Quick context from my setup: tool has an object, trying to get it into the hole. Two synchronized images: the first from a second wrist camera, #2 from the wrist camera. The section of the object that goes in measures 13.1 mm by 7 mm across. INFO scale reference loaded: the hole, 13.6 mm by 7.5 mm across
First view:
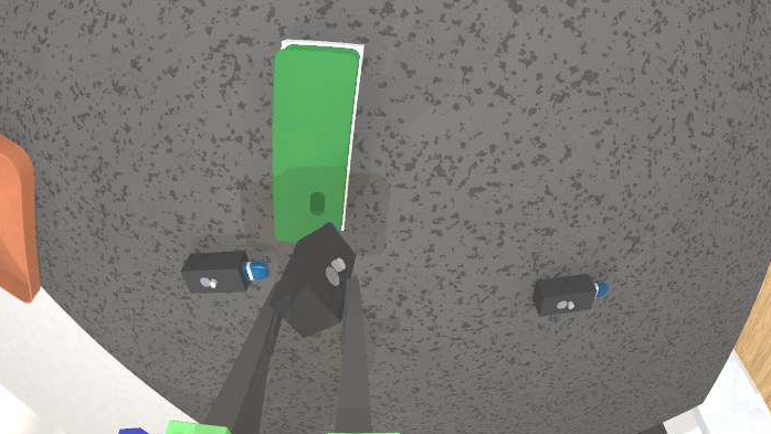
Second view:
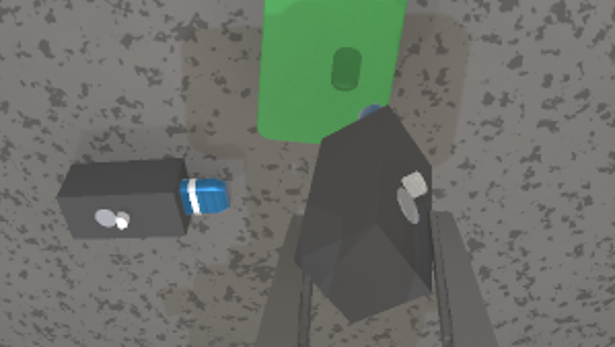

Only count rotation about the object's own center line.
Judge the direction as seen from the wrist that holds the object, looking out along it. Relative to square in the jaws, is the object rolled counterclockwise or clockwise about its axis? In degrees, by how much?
31.6 degrees counterclockwise

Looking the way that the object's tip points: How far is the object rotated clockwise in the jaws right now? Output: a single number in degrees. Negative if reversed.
-31.6
